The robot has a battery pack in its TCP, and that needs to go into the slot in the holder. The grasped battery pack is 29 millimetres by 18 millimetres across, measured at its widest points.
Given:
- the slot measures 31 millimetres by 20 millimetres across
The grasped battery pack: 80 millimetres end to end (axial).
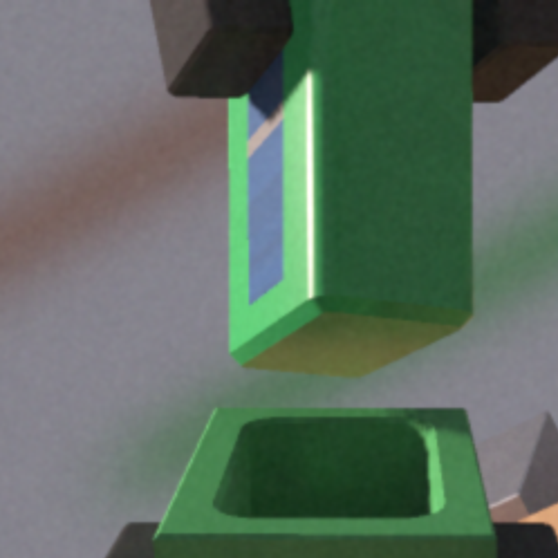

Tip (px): (344, 348)
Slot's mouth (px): (333, 461)
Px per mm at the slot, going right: 9.9
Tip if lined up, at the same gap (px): (332, 380)
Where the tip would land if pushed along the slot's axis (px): (344, 423)
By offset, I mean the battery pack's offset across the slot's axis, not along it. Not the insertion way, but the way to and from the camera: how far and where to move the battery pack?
13.6 mm closer to the camera
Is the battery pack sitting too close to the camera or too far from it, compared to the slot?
Too far
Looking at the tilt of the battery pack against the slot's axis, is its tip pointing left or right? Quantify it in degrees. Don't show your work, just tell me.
0 deg
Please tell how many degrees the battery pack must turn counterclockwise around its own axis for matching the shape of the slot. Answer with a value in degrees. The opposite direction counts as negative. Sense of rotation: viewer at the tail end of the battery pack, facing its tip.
-25
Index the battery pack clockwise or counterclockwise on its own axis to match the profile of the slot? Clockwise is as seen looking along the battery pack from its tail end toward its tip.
Clockwise
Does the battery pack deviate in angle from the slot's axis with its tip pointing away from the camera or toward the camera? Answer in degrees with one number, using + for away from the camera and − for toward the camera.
-26
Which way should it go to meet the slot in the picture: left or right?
Left
